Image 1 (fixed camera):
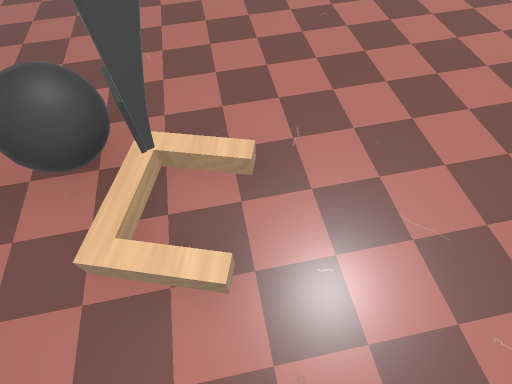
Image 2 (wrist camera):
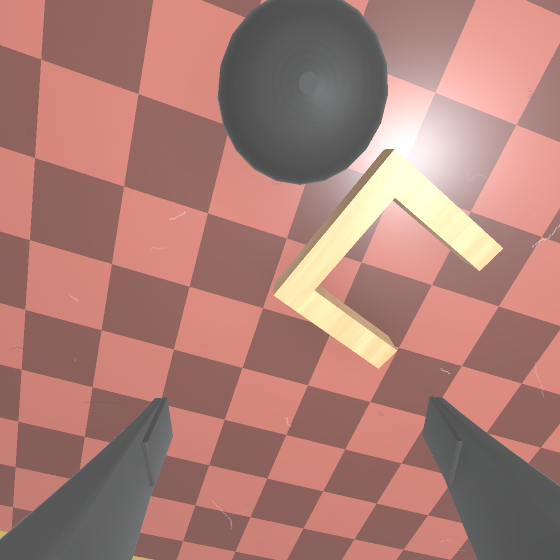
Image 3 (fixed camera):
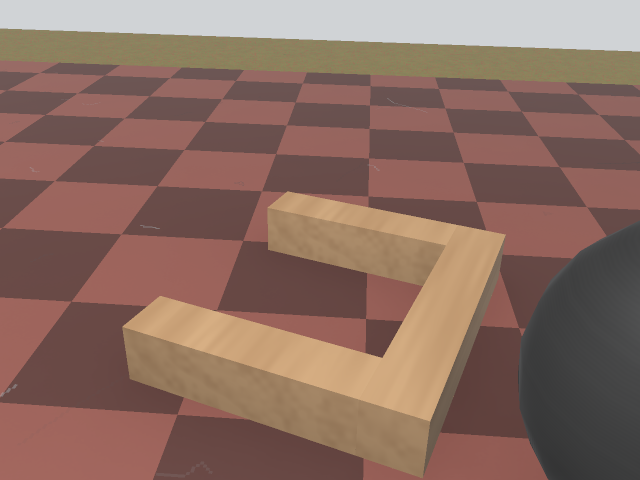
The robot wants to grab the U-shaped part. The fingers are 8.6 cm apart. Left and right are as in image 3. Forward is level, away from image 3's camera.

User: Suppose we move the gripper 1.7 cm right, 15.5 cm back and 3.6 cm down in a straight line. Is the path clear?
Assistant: Yes.
